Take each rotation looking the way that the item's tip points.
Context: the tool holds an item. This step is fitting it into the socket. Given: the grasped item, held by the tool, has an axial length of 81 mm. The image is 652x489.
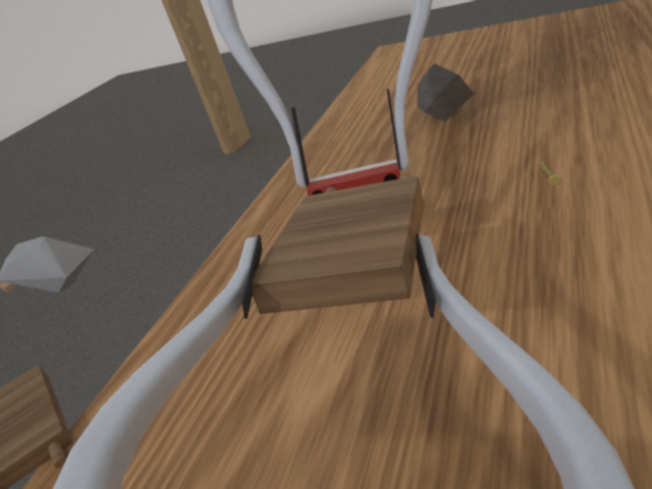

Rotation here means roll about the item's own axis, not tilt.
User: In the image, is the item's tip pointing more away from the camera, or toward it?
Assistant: away
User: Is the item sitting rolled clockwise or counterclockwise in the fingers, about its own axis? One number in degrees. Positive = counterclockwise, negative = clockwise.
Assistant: 15
